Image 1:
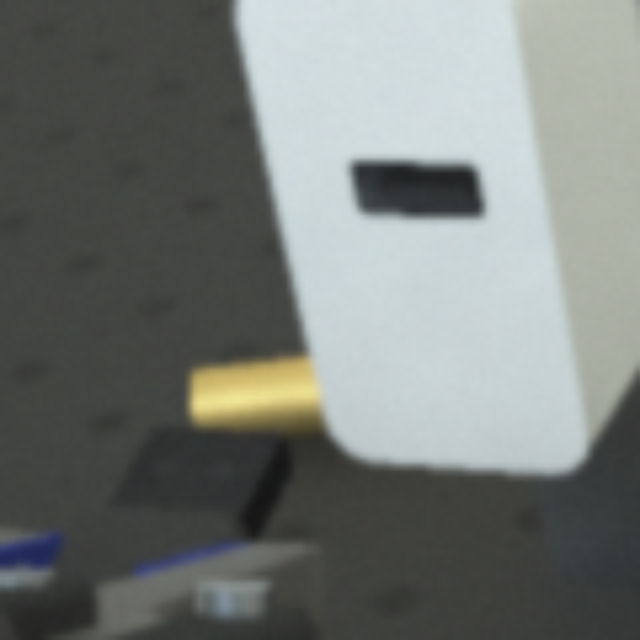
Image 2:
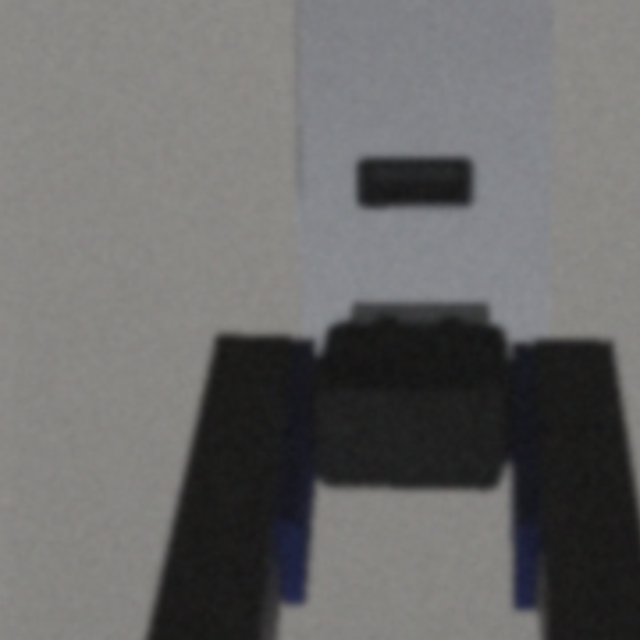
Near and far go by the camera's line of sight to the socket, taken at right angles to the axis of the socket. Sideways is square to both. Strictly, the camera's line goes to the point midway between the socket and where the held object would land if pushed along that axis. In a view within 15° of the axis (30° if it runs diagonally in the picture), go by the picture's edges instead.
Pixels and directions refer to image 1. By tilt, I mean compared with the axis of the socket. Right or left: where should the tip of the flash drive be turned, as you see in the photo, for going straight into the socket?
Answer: right
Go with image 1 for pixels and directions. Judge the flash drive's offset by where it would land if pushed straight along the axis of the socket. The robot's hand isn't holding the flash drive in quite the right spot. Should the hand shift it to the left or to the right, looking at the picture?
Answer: It should shift it to the left.
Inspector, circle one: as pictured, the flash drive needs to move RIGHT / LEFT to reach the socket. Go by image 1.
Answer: Left
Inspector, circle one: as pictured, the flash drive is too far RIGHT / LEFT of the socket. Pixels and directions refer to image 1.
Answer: Right
